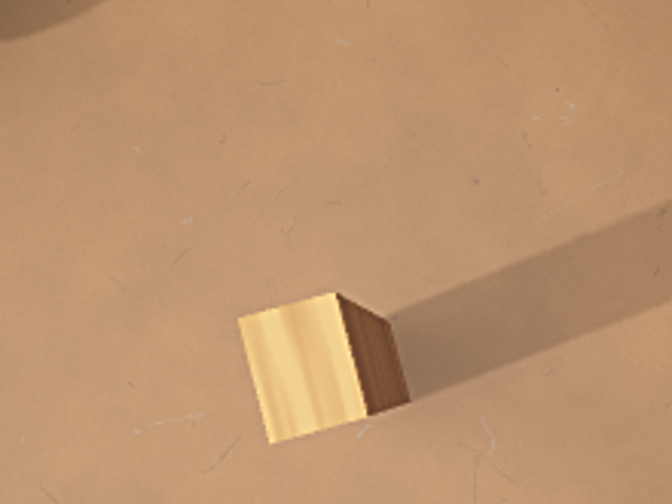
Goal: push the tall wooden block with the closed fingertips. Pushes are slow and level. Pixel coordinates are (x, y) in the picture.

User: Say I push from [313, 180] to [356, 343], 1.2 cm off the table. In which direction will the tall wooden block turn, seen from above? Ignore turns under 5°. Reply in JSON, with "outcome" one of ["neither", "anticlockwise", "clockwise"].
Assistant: {"outcome": "neither"}
